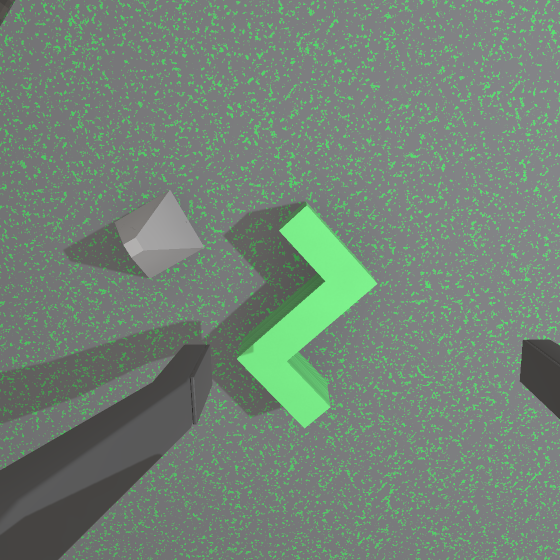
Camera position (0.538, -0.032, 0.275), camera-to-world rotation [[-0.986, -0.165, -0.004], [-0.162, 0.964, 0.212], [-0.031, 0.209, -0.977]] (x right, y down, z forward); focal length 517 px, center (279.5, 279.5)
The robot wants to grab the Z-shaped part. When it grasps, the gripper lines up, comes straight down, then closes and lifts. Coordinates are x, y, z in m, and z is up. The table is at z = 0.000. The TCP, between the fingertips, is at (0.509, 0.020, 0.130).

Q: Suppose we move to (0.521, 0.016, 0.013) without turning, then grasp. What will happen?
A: It's held firmly, and lifts cleanly.

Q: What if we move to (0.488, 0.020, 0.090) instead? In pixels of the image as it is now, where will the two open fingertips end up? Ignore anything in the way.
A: (283, 334) and (530, 330)

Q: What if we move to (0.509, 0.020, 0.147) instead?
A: (201, 387) and (548, 383)

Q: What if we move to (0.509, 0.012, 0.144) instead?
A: (207, 356) and (550, 351)

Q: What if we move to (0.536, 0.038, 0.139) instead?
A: (104, 418) and (421, 415)

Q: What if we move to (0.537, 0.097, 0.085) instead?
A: (137, 486) and (357, 485)

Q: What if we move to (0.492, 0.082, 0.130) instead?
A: (238, 552) and (523, 552)
